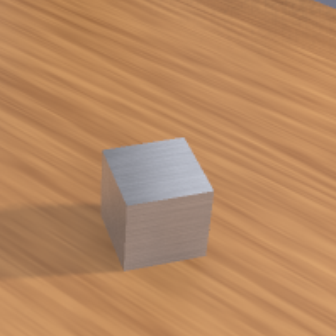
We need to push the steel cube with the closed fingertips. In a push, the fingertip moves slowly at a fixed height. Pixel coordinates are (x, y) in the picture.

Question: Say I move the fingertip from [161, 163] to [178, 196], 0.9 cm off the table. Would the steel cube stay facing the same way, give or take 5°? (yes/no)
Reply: no
